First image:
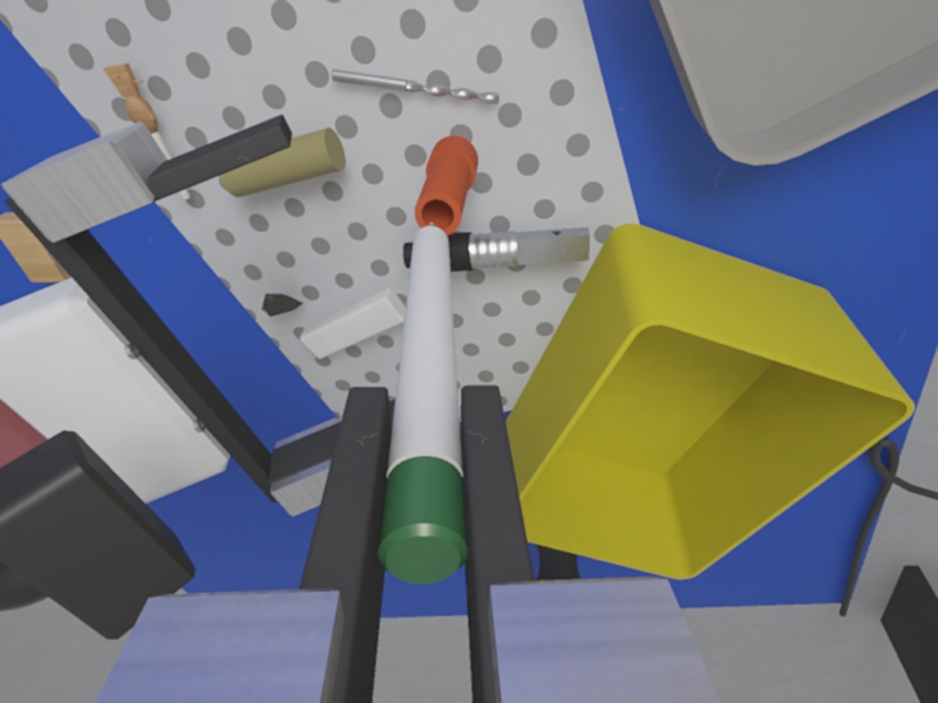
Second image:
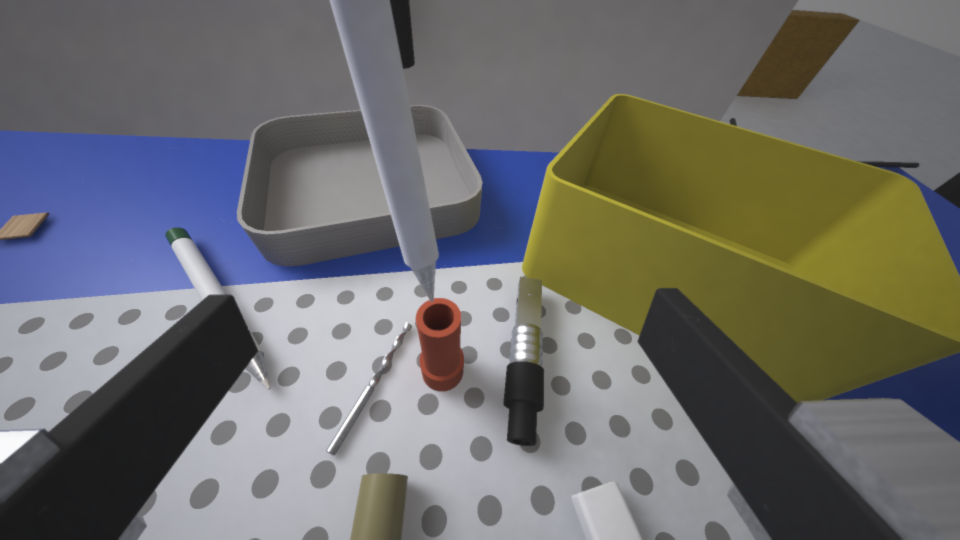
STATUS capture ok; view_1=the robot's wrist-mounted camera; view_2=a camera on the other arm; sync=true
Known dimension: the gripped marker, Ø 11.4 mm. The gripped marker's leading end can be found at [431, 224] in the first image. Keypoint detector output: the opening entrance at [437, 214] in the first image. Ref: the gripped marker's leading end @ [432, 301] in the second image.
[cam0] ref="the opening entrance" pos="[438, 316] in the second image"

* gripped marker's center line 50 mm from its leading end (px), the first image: [430, 278]
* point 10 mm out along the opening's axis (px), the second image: [437, 302]
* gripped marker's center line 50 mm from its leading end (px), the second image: [401, 171]
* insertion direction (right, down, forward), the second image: [-0.06, 0.63, 0.78]
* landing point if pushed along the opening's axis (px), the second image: [433, 316]
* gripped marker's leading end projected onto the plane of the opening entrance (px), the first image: [435, 210]

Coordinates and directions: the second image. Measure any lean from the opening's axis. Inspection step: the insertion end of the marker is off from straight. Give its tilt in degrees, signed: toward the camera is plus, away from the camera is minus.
12°

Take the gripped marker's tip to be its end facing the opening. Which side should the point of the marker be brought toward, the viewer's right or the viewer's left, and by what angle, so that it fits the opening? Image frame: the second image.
The viewer's left, 5°

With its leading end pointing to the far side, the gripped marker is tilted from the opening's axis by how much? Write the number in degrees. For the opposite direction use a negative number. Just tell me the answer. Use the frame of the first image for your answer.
12

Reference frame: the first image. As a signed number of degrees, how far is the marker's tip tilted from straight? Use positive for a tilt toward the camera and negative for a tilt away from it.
-12°

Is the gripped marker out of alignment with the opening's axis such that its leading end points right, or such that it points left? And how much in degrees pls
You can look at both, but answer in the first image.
left, 5°

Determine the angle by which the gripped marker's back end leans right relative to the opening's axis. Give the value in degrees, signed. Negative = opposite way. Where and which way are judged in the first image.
5
